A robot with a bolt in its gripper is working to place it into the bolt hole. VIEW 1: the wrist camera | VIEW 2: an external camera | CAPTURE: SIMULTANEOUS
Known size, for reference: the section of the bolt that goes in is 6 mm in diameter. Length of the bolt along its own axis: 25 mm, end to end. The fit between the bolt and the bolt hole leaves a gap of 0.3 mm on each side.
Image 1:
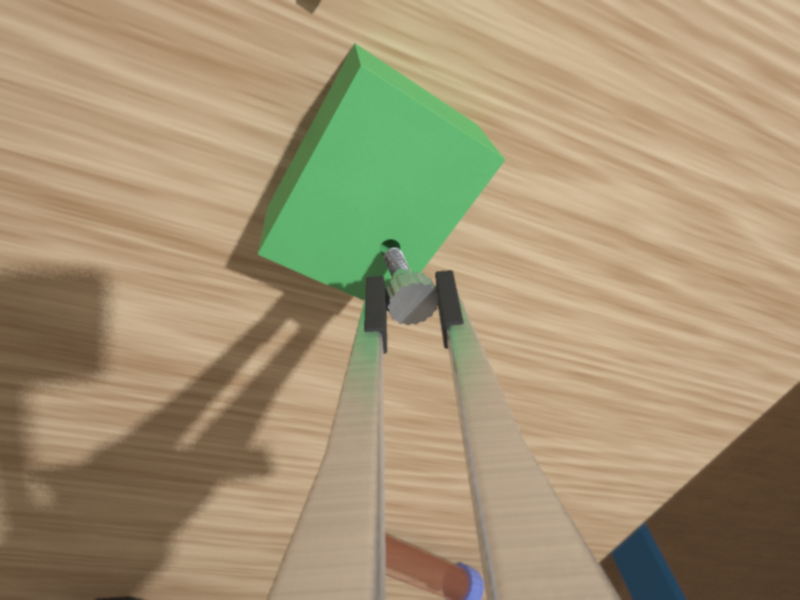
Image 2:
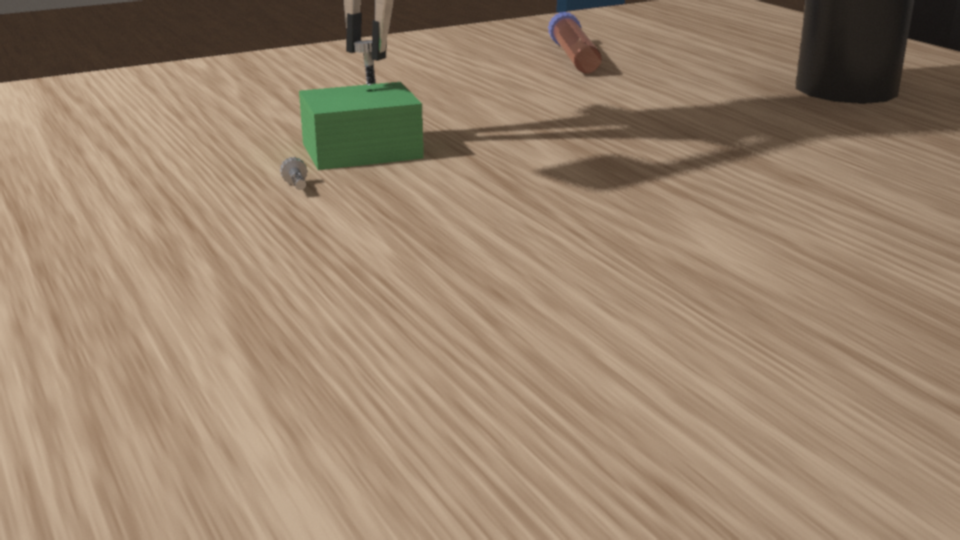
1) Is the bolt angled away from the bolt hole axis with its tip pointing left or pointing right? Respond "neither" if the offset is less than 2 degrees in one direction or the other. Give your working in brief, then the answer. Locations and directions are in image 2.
Tip at (371, 83)
20 mm back along its center line: (367, 49)
If it were straight, that would be at (369, 50)
The difference has a component of 2.2 px left
At about 1.74 px/mm, that's 2.2 / 1.74 = 1.3 mm
Its rear end leans asin(1.3 / 20) = 4° that way, so its tip points right
Answer: Right
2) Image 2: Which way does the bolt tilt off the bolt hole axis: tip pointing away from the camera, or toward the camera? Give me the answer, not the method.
Toward
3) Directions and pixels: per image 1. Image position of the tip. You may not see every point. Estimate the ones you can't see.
(393, 255)
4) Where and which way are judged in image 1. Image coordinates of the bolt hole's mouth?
(390, 248)
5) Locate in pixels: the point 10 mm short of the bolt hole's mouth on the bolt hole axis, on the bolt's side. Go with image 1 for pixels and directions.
(393, 265)
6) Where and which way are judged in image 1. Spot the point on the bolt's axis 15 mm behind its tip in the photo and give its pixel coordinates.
(405, 284)
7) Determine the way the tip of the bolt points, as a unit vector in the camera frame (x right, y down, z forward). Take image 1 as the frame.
[-0.24, -0.59, 0.77]
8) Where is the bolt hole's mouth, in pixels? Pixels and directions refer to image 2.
(371, 90)
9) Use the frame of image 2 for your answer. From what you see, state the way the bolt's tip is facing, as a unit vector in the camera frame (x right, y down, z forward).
[0.07, 0.94, 0.34]
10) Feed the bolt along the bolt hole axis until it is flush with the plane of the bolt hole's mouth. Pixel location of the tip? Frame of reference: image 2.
(371, 90)
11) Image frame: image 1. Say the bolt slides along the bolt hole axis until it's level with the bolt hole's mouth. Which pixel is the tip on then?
(391, 249)
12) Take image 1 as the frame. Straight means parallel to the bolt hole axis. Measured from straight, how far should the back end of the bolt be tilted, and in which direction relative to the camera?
3°, toward the camera
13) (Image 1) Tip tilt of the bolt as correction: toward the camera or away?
As correction, the tip should be tilted 3° away from the camera.
